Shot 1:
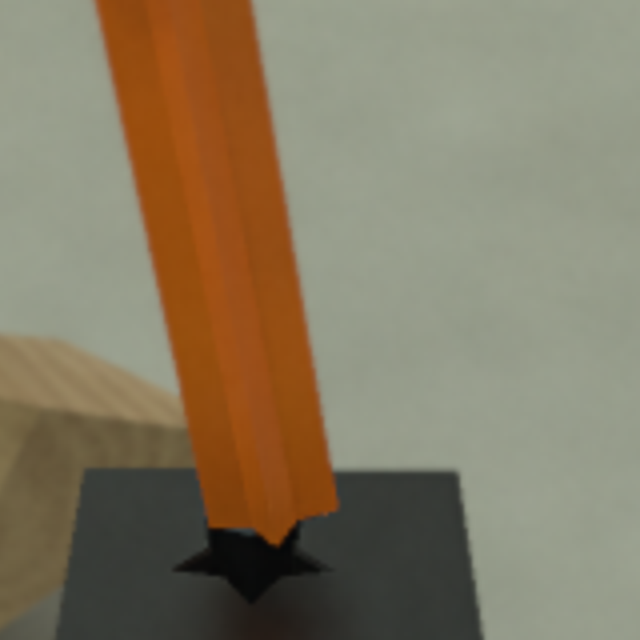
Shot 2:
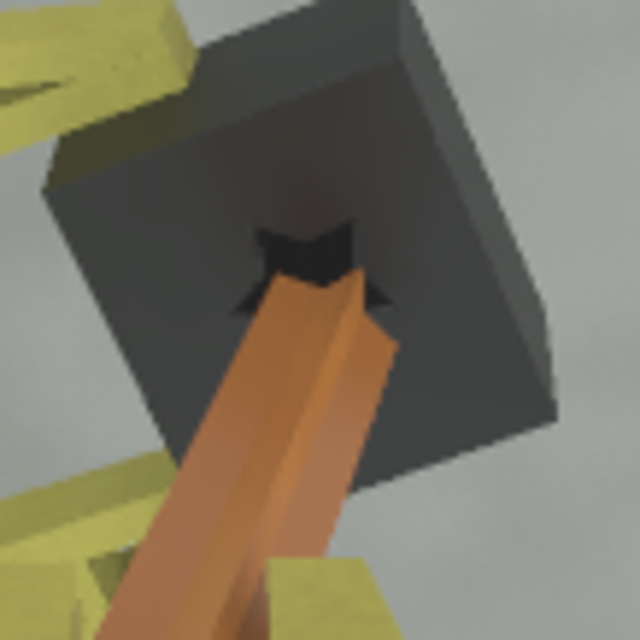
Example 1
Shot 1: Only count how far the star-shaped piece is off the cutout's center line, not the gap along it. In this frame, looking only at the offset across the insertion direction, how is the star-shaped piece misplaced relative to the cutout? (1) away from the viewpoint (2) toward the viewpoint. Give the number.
1

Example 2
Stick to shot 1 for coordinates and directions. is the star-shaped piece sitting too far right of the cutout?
yes

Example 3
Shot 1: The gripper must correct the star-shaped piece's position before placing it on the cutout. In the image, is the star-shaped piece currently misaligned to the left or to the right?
To the right

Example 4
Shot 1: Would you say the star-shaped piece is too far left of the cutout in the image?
No

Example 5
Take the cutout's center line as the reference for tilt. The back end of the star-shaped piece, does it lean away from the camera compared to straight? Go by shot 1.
No

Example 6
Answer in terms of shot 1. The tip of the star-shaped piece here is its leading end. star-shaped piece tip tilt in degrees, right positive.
9

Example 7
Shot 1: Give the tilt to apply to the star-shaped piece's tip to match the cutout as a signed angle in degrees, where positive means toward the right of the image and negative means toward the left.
-9°
